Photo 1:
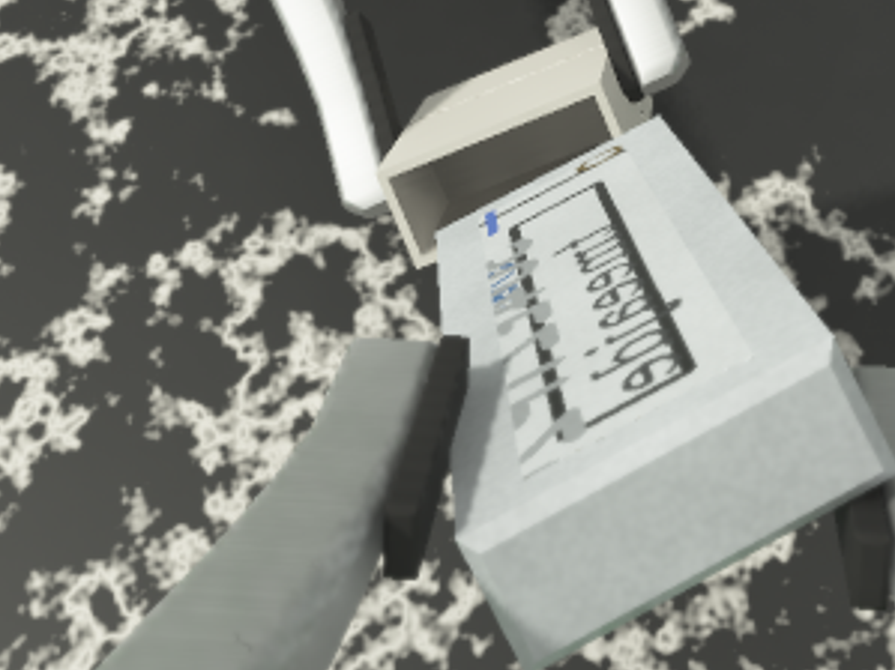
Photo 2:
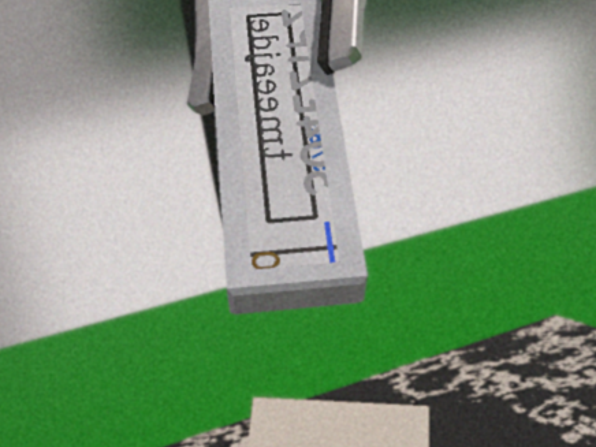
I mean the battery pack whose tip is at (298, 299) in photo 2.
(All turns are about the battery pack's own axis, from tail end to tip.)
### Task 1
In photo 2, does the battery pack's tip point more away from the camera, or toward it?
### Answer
toward
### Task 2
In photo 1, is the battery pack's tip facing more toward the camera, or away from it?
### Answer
away
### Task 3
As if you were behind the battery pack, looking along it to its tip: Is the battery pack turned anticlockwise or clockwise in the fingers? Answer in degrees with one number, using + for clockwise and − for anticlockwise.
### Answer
-29
